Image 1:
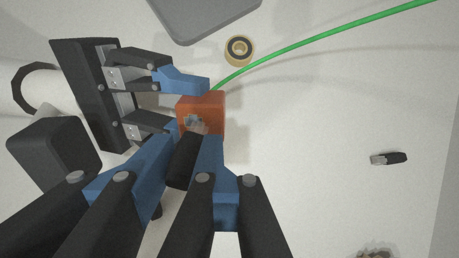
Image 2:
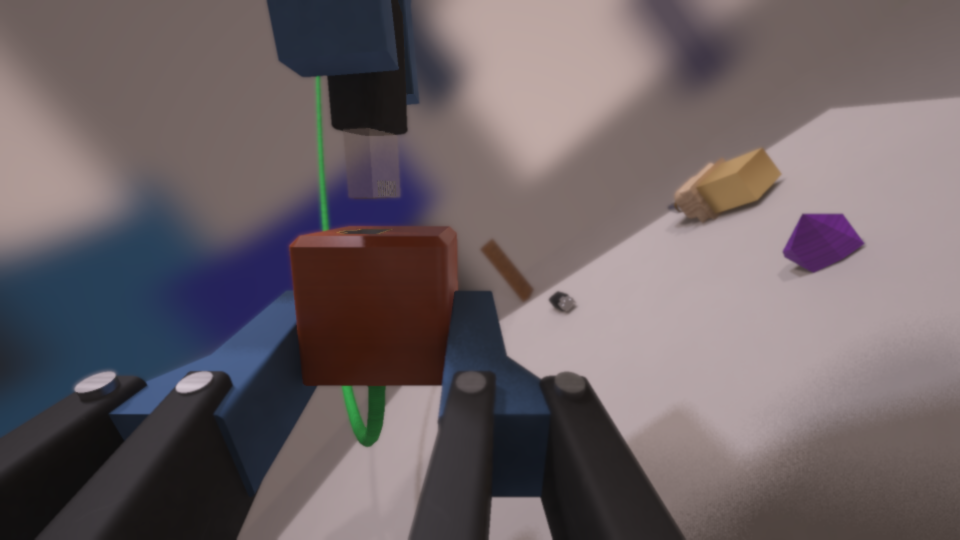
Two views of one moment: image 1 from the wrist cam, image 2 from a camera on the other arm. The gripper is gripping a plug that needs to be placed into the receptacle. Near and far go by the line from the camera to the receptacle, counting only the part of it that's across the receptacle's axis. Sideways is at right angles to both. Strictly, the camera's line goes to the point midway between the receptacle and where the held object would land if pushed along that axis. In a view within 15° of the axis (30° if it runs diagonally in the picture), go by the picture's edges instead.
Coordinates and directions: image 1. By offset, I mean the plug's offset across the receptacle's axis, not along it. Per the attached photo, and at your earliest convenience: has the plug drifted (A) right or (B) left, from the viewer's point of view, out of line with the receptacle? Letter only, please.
A
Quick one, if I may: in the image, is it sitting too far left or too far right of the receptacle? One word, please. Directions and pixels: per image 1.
right
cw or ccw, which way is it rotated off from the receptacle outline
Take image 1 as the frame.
cw
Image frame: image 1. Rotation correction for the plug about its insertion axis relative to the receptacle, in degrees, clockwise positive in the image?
-18
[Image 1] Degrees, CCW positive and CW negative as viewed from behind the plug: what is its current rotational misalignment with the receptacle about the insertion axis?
-18°
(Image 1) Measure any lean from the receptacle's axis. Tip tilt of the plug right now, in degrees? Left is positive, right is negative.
-2°
